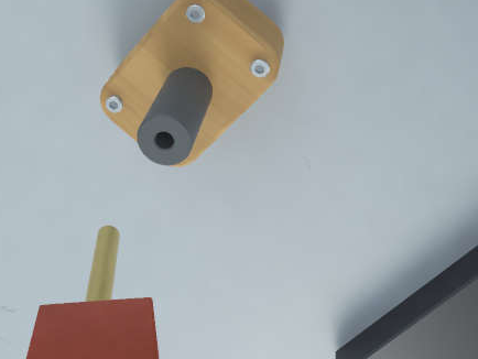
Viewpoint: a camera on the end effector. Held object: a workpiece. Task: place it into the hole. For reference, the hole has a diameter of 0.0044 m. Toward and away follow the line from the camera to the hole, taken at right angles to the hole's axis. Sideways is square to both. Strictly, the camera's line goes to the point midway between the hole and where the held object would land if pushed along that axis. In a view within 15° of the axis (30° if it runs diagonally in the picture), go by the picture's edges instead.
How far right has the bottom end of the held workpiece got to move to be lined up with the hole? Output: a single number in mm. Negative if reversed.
1.7
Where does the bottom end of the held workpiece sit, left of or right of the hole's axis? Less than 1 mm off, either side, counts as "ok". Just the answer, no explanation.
Left
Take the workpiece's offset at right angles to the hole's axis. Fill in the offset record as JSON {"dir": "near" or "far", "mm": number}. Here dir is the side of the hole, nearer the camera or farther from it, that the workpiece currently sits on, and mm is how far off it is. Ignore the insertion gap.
{"dir": "near", "mm": 2.5}
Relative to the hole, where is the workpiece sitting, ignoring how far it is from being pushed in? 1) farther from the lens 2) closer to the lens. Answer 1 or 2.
2
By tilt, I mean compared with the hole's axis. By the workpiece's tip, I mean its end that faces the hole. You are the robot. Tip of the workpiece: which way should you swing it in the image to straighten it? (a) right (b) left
a
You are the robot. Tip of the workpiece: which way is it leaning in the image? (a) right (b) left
b
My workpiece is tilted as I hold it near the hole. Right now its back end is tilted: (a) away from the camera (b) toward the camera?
b
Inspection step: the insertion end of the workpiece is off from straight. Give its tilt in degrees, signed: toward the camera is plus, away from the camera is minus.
-7.5°
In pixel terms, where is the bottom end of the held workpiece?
(108, 234)
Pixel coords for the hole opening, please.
(164, 140)
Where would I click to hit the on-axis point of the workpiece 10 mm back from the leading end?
(103, 266)
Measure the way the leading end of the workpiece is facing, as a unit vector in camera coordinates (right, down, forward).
[0.09, -0.27, 0.96]
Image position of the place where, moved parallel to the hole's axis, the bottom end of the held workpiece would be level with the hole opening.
(161, 128)
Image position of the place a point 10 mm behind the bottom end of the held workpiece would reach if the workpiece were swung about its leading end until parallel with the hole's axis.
(92, 267)
